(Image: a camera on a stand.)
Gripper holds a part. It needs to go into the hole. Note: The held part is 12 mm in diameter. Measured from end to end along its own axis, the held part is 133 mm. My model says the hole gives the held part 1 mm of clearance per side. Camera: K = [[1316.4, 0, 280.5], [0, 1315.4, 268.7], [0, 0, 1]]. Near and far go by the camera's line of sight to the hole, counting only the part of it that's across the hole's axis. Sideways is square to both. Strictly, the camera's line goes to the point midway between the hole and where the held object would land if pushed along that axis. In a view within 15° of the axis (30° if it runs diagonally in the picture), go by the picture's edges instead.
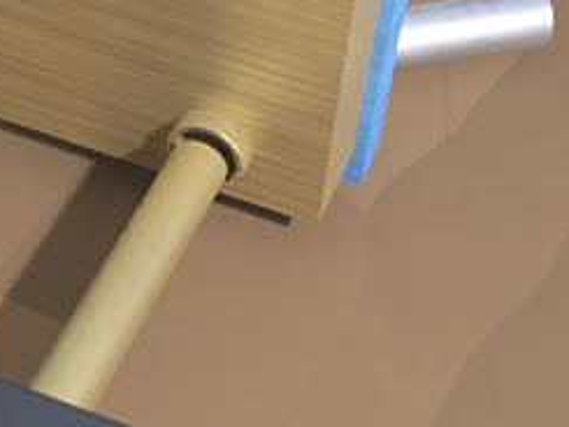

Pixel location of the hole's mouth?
[204, 157]
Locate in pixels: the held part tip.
[200, 163]
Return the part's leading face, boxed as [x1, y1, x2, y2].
[173, 140, 227, 185]
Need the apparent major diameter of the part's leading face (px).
59
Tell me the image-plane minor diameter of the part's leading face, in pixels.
38
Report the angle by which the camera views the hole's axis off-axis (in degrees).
49
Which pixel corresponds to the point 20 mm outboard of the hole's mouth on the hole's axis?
[165, 223]
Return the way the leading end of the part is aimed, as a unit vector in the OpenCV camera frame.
[0.35, -0.70, 0.62]
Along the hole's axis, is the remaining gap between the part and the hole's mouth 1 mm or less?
no
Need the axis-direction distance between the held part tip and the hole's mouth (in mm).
2.8
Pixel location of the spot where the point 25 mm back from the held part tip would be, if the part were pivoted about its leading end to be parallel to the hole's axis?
[149, 248]
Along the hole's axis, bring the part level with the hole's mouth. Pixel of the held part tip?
[205, 154]
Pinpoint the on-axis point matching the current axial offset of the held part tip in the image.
[199, 166]
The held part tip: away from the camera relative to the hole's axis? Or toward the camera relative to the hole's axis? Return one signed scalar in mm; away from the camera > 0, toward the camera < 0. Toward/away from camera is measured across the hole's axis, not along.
-1.0
